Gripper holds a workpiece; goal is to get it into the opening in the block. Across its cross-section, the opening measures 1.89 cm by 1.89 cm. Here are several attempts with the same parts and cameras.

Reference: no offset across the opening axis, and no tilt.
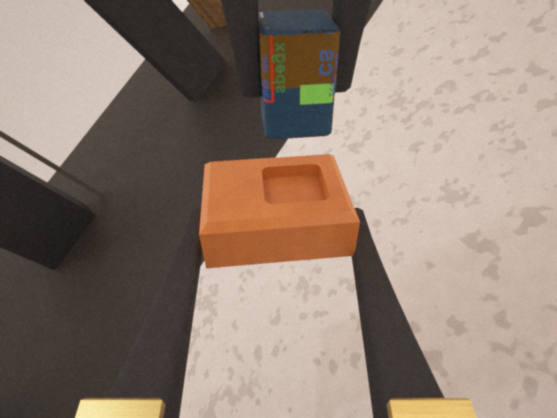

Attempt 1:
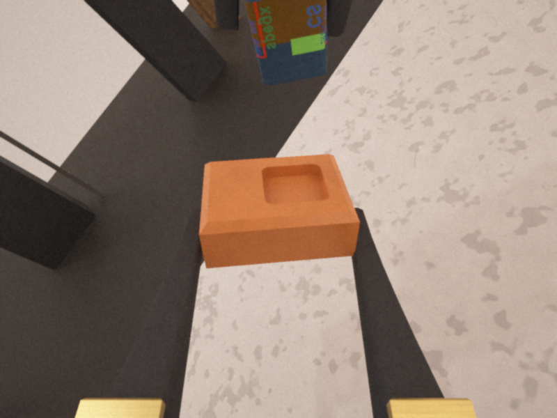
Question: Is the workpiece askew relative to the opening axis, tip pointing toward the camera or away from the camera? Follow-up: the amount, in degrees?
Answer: Away, 26 degrees

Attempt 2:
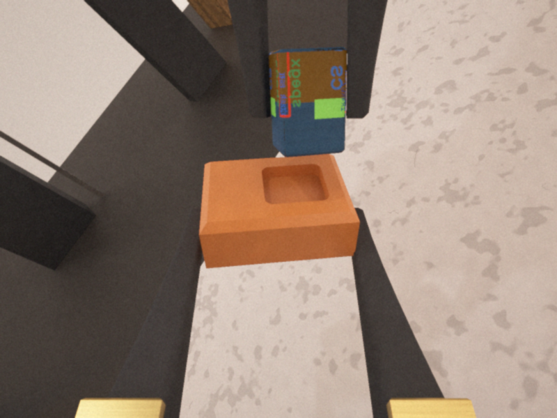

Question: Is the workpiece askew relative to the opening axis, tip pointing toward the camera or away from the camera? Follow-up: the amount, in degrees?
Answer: Toward, 20 degrees

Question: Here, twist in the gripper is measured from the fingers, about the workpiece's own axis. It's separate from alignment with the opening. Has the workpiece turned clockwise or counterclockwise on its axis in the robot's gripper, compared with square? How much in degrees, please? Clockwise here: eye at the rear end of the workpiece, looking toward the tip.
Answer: Counterclockwise, 32 degrees

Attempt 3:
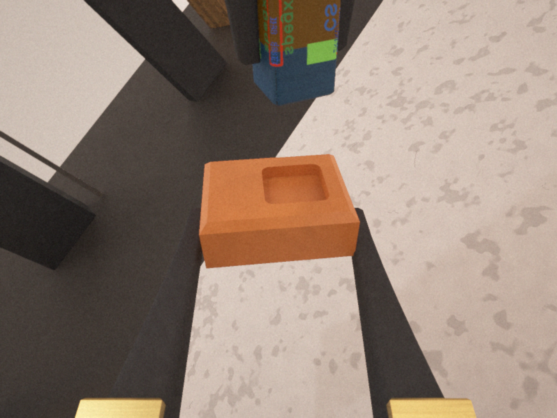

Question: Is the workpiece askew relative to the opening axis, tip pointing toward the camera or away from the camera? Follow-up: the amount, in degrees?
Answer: Away, 2 degrees

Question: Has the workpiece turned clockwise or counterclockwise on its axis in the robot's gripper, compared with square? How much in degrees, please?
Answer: Counterclockwise, 5 degrees

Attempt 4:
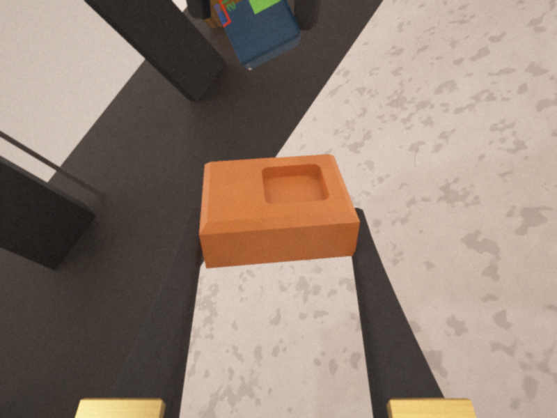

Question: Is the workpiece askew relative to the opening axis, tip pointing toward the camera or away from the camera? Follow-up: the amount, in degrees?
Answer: Toward, 25 degrees

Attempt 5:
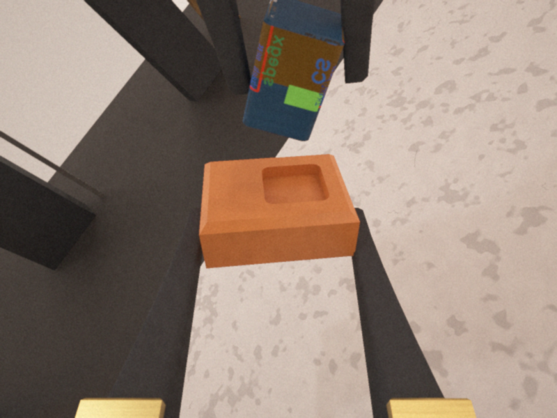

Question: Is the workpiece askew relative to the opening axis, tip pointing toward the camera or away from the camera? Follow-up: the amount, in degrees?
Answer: Away, 6 degrees

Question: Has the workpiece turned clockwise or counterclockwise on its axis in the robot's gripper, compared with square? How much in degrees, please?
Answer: Counterclockwise, 1 degree

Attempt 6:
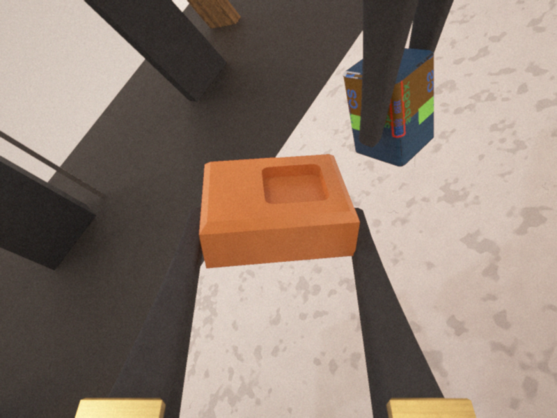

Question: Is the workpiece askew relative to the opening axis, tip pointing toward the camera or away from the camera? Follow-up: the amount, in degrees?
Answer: Away, 4 degrees

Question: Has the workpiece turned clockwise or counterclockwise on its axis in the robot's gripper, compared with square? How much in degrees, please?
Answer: Clockwise, 11 degrees

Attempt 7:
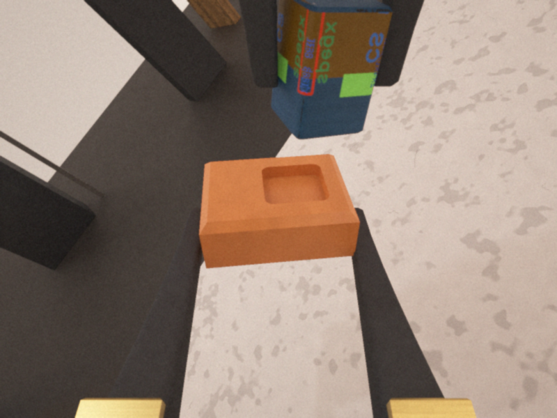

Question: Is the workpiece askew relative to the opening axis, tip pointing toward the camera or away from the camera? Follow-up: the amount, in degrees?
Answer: Toward, 1 degree

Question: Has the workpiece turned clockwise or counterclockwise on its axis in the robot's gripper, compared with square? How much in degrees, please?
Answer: Counterclockwise, 22 degrees
